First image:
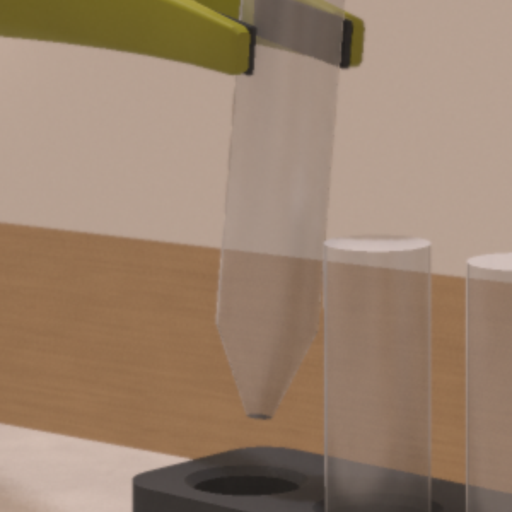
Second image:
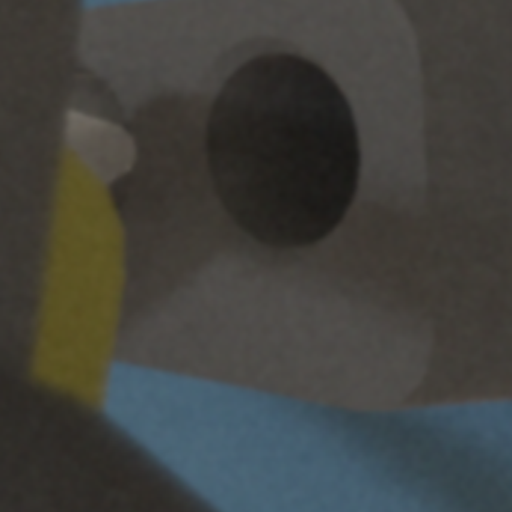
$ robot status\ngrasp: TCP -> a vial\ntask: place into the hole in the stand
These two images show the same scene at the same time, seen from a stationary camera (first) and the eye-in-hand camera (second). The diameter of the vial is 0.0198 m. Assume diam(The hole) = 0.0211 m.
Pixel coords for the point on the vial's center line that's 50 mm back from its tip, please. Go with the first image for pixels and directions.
(280, 160)

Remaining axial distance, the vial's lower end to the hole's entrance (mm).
13.5 mm

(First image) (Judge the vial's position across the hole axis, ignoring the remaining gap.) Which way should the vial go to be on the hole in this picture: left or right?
left

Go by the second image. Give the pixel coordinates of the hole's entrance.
(264, 151)

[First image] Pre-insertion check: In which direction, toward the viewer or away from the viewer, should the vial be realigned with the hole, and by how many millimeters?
Away from the viewer, 3.7 mm

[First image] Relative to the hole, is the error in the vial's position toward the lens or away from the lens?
Toward the lens

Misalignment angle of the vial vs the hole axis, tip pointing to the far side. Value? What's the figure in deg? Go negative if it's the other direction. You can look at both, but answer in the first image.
-1

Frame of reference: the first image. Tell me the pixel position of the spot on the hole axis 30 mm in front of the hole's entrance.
(245, 328)

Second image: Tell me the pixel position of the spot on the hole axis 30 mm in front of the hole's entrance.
(3, 166)

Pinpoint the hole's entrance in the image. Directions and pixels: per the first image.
(246, 480)

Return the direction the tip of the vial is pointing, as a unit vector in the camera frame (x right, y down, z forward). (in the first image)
[-0.07, 0.99, 0.11]

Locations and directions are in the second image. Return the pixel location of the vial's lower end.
(119, 148)

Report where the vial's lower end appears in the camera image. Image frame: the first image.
(259, 416)

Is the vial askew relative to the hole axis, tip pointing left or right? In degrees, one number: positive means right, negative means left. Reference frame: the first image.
-5

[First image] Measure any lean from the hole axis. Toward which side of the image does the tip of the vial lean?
Left

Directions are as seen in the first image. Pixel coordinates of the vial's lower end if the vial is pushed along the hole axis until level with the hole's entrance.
(260, 484)

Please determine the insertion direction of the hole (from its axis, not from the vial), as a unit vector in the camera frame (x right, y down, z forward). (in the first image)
[0.02, 0.99, 0.12]

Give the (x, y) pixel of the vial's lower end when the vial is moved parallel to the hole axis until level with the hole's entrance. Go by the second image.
(232, 142)
